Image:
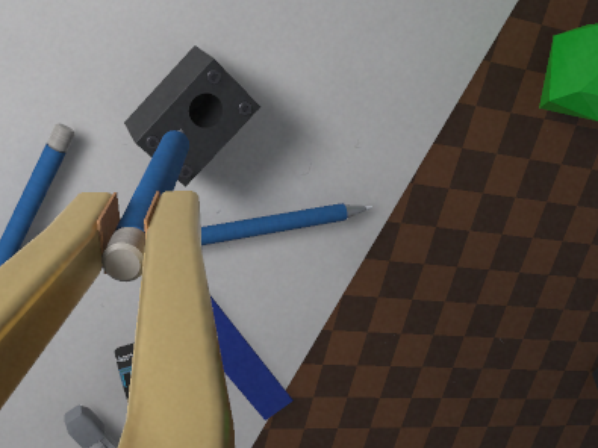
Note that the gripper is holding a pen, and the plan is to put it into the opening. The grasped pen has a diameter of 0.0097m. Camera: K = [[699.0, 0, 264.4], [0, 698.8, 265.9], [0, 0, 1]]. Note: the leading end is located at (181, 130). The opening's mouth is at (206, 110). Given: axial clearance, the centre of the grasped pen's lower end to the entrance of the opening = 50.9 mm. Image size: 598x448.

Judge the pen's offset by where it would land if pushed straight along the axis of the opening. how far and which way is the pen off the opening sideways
21.0 mm left
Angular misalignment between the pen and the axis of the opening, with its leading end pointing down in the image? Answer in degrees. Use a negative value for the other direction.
0
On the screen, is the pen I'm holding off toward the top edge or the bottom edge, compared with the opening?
top
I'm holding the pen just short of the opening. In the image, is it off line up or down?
up
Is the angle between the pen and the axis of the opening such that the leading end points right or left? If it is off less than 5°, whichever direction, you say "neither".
Right
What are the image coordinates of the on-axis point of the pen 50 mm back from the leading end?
(161, 176)
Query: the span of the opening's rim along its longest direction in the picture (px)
35 px
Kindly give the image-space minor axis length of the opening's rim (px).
33 px
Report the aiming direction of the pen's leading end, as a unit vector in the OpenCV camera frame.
[0.01, -0.44, 0.90]
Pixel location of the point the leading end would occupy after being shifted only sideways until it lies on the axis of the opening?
(237, 141)
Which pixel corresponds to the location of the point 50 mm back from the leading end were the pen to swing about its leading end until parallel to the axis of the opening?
(214, 172)
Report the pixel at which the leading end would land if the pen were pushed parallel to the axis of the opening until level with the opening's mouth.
(157, 100)
